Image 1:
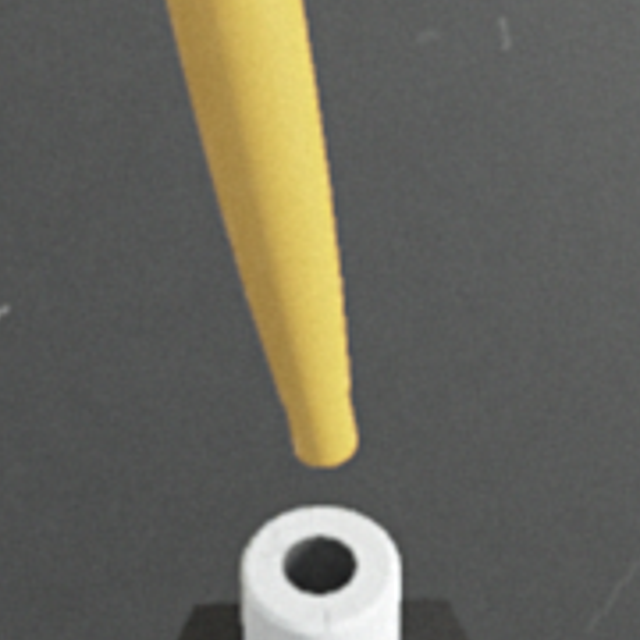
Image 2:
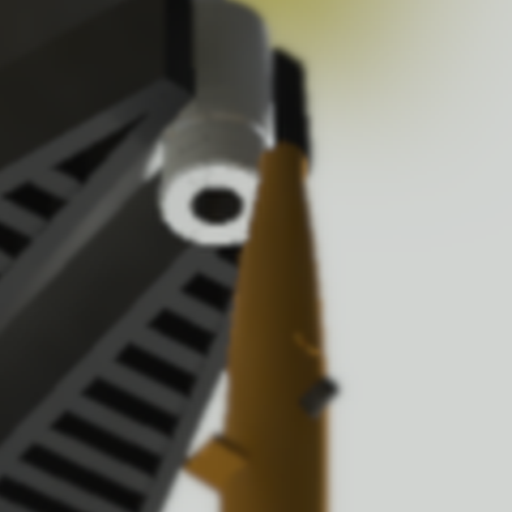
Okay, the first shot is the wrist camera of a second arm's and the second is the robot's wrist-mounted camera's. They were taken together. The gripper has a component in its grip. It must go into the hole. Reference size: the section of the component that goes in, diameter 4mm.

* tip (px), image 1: (326, 446)
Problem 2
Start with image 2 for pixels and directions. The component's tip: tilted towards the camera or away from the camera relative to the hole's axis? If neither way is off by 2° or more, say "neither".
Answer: away
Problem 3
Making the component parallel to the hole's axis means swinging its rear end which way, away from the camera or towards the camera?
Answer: away
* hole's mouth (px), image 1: (319, 565)
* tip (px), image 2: (282, 162)
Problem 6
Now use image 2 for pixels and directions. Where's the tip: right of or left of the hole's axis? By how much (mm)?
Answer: right, 5.6 mm
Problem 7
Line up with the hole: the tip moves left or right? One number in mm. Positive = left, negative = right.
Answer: 5.6
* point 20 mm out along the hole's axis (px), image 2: (215, 381)
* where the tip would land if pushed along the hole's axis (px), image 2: (282, 150)
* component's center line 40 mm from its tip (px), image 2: (275, 468)
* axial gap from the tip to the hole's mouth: 1.5 mm
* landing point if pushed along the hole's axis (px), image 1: (326, 462)
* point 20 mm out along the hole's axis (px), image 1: (314, 332)
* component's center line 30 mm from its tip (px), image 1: (242, 43)
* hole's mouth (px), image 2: (217, 205)
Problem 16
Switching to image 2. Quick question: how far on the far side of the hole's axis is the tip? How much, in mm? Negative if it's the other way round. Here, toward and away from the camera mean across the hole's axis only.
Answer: -6.3
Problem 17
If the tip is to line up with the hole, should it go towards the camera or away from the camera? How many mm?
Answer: away, 6.3 mm
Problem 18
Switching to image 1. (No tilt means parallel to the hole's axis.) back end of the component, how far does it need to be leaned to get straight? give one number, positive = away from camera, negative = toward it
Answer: -8°
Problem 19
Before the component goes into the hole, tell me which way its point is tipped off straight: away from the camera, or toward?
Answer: Toward
